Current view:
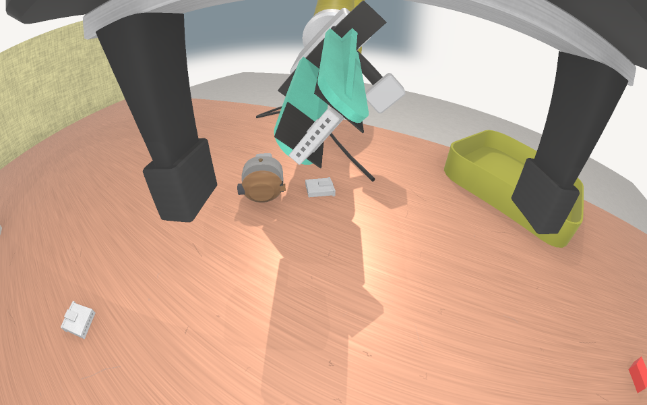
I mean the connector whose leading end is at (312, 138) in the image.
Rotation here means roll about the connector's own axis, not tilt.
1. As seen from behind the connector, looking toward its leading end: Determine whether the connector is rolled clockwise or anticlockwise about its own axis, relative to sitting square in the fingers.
Clockwise

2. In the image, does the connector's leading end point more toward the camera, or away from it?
Toward

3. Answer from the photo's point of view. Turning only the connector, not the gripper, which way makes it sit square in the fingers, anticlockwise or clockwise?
Clockwise
